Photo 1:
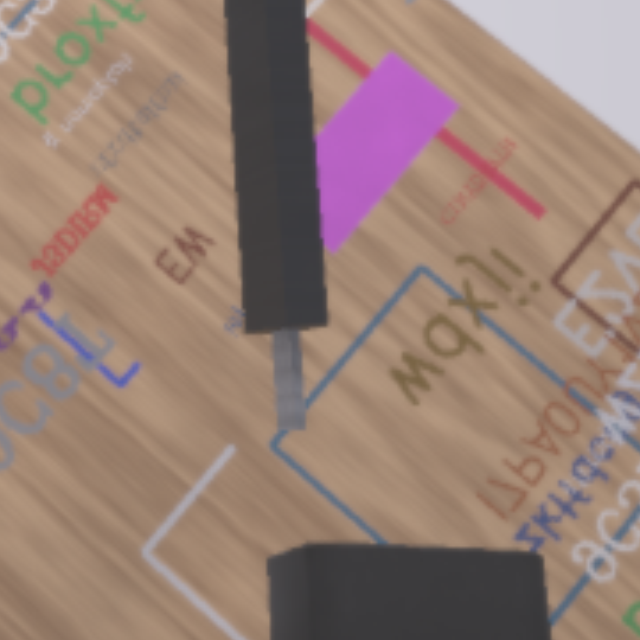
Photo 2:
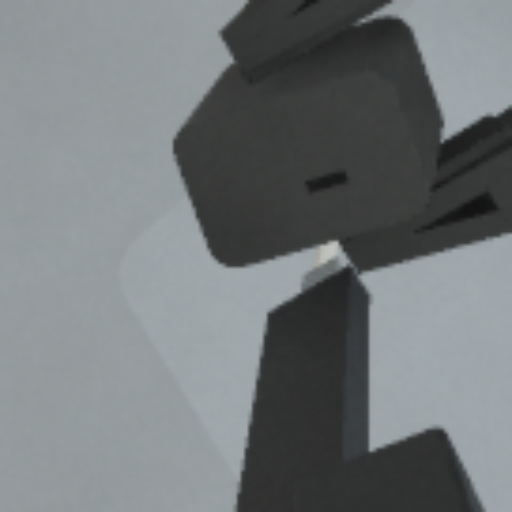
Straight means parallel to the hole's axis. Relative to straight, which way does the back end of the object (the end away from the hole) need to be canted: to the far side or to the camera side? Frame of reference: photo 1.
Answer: Far side
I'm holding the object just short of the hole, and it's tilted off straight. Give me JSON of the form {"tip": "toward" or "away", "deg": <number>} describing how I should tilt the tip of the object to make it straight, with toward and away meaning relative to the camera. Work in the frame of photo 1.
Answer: {"tip": "toward", "deg": 6}
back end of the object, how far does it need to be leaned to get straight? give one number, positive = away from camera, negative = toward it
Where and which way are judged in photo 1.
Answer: +6°
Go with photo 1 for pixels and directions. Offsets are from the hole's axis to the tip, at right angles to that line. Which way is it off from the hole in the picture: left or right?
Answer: Left
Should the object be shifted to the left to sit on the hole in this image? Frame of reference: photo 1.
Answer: No
